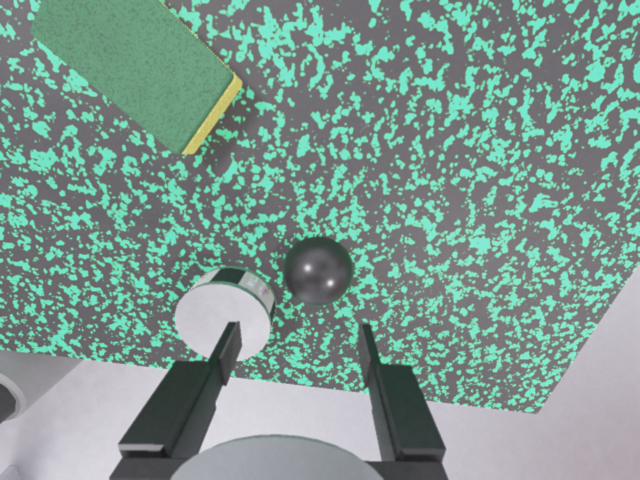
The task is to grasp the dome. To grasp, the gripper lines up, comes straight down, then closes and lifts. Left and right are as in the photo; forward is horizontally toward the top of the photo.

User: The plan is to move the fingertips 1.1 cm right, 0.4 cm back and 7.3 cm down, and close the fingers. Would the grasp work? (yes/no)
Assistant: no

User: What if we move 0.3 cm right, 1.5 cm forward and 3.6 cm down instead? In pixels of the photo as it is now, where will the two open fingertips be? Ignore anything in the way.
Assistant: [258, 281] and [355, 283]

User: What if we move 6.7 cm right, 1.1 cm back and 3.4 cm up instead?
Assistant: [358, 399] and [501, 401]

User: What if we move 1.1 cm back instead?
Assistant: [243, 348] and [356, 350]

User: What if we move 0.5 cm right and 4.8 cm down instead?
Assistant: [266, 290] and [355, 292]
